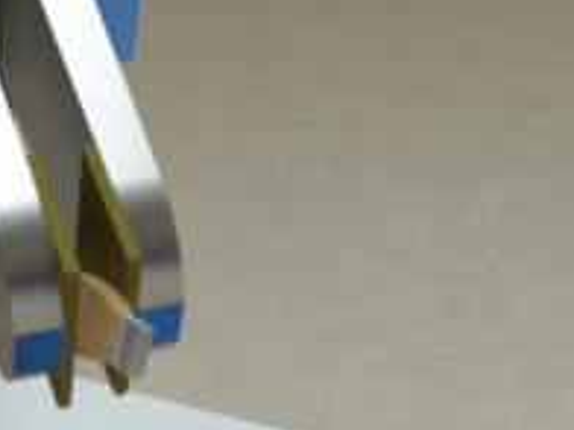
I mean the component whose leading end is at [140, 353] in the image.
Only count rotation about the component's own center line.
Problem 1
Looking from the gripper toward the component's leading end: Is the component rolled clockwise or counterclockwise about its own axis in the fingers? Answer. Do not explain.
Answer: Counterclockwise
